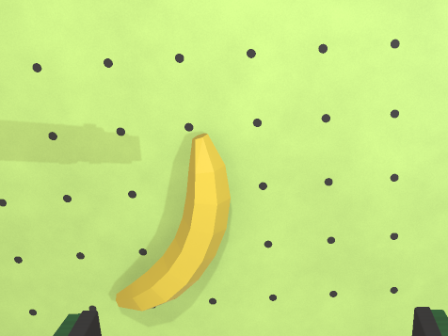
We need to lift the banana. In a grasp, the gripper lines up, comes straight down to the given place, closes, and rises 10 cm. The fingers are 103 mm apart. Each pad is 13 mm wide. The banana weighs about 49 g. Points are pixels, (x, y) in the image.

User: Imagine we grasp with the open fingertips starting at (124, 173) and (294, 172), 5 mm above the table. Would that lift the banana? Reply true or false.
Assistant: true
